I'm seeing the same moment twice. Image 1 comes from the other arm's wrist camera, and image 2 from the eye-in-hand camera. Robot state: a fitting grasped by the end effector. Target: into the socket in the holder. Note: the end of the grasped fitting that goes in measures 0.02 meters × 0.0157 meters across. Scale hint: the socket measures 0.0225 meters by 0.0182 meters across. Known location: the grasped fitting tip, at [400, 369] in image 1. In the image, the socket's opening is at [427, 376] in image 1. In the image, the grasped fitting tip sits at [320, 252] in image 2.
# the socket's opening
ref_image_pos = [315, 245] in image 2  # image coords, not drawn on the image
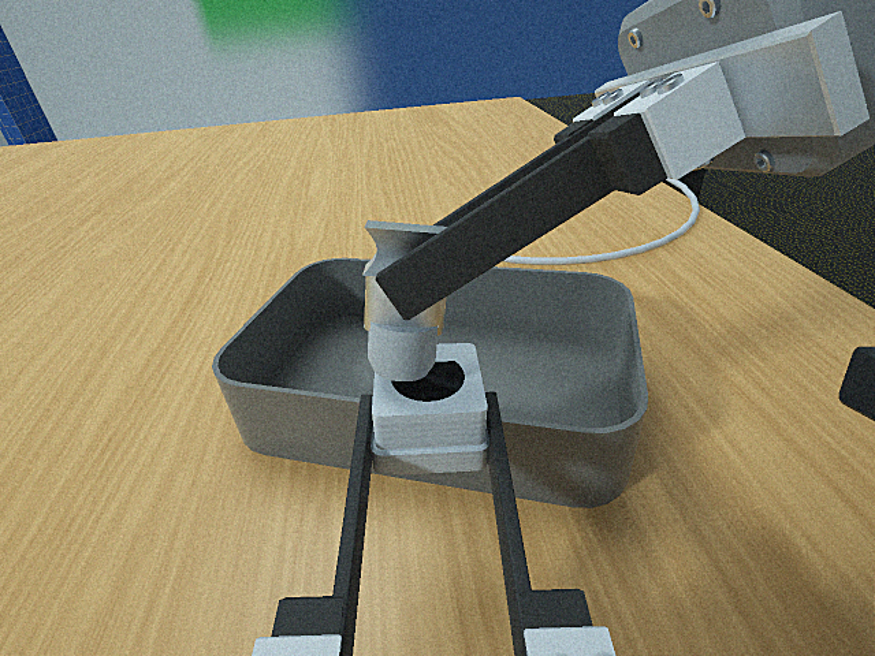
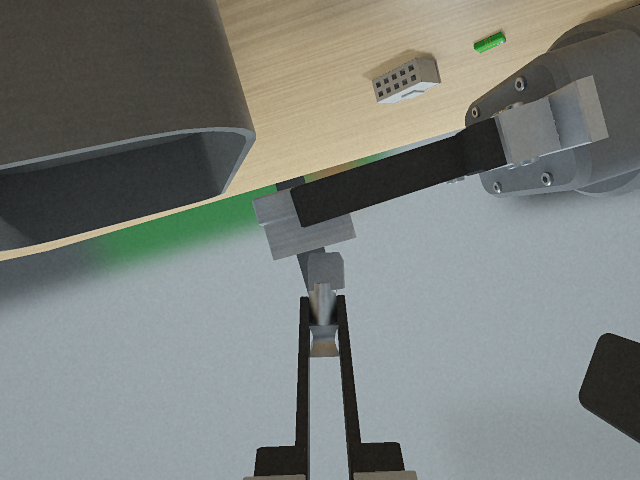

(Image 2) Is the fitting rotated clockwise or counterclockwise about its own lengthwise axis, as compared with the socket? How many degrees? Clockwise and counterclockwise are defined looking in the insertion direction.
0°
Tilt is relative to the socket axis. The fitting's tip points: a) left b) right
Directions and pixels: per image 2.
b
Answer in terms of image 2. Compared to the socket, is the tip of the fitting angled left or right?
Right.
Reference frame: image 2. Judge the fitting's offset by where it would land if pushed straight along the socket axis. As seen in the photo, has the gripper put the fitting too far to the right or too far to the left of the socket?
It has put it too far to the right.
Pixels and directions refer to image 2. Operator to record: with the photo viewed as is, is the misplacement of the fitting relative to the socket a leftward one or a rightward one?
Rightward
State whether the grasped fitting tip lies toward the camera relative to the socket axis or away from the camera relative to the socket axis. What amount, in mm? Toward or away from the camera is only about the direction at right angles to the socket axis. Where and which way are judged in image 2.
away, 8.0 mm
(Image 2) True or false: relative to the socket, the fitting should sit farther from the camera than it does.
False
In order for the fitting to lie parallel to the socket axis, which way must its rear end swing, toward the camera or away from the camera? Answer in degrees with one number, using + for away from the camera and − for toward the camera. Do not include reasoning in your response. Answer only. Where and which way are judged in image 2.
6
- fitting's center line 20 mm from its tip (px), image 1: [405, 305]
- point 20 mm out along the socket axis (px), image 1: [426, 321]
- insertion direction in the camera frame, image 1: [0.00, 0.82, 0.57]
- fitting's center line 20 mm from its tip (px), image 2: [322, 298]
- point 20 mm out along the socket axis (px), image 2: [327, 291]
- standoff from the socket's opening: 4.3 mm
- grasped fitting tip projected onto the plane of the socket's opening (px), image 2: [318, 243]
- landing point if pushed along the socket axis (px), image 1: [401, 380]
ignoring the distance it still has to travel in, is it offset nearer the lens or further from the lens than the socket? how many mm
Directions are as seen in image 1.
nearer the lens, 1.3 mm
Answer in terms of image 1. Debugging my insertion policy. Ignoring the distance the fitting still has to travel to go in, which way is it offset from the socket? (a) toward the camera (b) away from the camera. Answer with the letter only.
a
